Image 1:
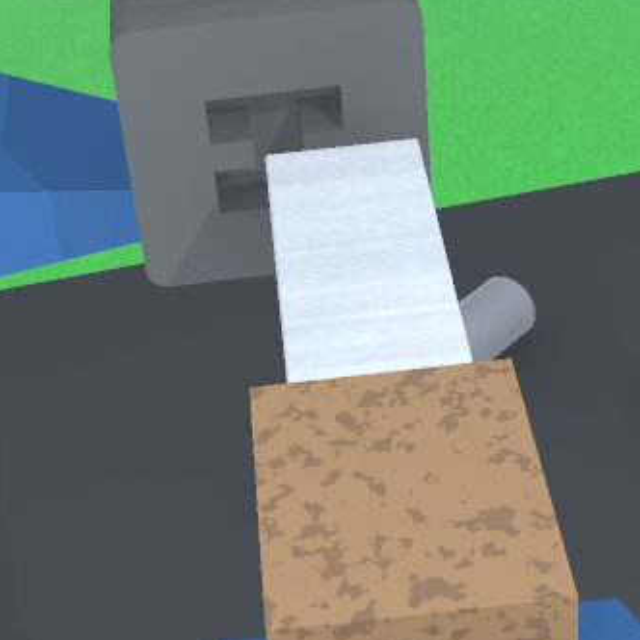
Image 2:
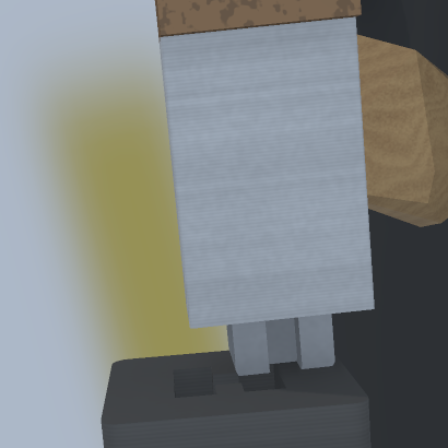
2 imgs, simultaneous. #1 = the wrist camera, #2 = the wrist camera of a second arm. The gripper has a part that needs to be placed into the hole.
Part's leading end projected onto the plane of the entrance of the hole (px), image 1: (343, 205)
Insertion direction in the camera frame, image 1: [-0.08, -0.57, 0.82]
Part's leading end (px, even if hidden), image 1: (343, 207)
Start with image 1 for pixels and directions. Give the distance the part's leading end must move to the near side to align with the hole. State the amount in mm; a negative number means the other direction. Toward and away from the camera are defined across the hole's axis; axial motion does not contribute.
+6
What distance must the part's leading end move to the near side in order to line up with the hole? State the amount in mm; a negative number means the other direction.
+6
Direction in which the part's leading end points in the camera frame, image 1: [-0.06, -0.55, 0.83]
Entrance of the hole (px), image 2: (226, 378)
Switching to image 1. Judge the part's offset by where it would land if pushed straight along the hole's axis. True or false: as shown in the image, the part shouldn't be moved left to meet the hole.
False
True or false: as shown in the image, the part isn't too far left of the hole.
True
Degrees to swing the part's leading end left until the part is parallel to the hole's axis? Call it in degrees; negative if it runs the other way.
+1
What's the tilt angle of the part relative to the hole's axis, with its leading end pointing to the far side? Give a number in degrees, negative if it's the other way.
+1
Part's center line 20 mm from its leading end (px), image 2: (264, 173)
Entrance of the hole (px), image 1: (278, 150)
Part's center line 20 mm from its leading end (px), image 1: (367, 352)
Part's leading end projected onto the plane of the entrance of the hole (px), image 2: (279, 362)
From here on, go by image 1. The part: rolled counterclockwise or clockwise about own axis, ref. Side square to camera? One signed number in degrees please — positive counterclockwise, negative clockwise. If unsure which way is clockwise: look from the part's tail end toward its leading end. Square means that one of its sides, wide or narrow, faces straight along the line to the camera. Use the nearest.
-4
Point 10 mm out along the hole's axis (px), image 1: (288, 218)
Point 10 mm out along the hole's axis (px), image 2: (219, 283)
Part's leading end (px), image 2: (279, 358)
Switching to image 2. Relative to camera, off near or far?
Far
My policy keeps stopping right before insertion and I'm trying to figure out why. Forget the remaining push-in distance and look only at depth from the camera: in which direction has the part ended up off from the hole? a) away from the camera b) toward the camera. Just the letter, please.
a
